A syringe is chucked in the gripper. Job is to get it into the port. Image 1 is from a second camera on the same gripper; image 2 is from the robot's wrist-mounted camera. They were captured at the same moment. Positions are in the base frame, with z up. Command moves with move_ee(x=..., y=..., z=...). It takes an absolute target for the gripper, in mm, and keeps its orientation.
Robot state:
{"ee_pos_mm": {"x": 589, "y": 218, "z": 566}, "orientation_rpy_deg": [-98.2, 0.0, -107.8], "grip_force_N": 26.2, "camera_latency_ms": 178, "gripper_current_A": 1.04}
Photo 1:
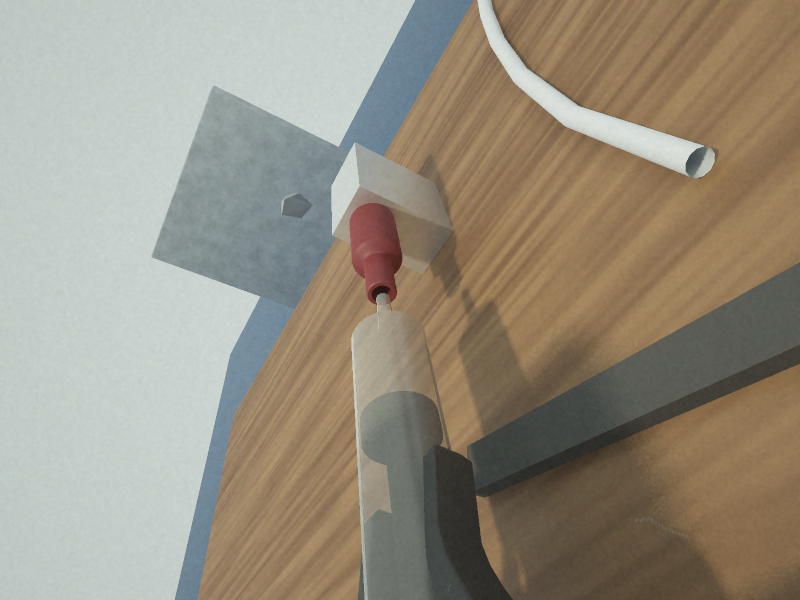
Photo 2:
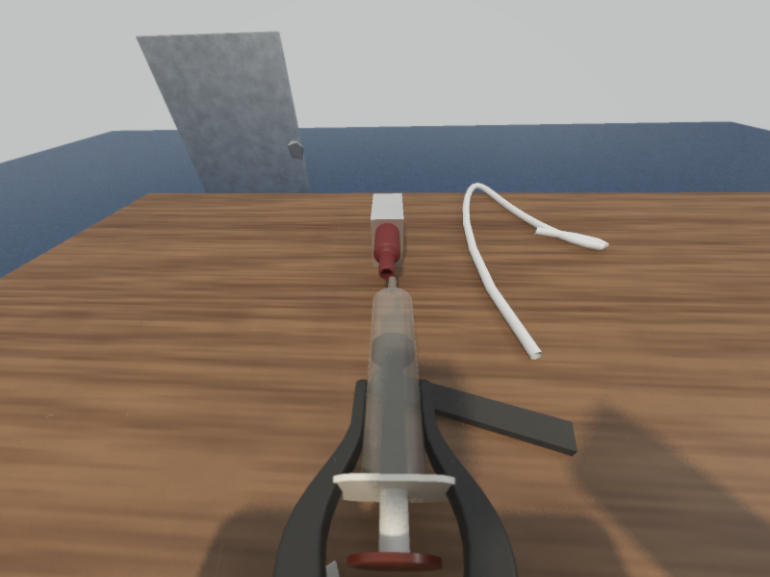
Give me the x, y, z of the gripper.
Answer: {"x": 589, "y": 218, "z": 566}

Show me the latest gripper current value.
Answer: 1.04 A
